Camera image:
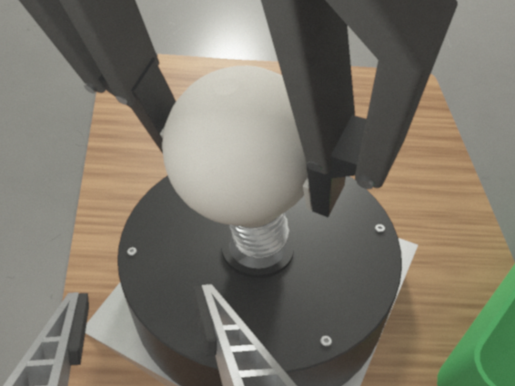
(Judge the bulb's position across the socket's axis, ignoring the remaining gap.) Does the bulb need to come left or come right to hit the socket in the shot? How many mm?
Left, 1.7 mm
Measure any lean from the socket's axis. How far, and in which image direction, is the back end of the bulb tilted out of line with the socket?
8° to the left
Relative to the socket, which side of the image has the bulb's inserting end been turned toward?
Right
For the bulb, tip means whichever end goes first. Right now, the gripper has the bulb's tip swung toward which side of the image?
Right
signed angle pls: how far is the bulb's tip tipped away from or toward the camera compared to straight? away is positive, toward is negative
+5°
